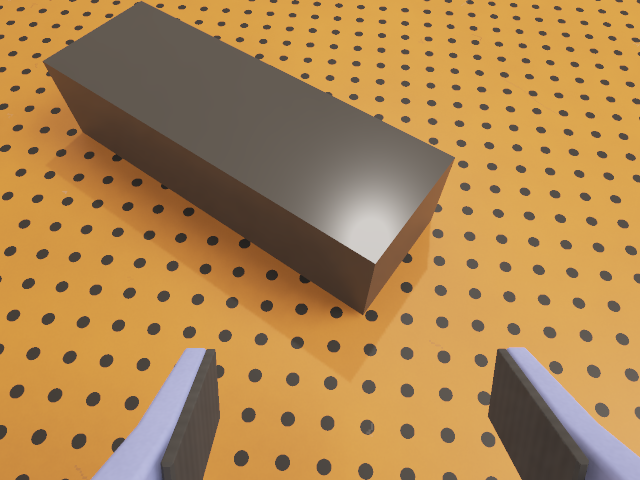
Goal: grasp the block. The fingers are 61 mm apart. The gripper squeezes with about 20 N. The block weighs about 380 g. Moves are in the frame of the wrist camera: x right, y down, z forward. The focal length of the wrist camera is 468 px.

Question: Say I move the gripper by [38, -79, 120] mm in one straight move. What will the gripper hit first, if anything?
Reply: The block

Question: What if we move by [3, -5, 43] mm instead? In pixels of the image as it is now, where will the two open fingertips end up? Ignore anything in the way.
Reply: [256, 326] and [450, 326]

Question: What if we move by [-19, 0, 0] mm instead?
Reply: [132, 383] and [406, 382]

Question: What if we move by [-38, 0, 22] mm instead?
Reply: [95, 358] and [322, 358]

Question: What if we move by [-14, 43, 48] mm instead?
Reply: [206, 469] and [394, 468]
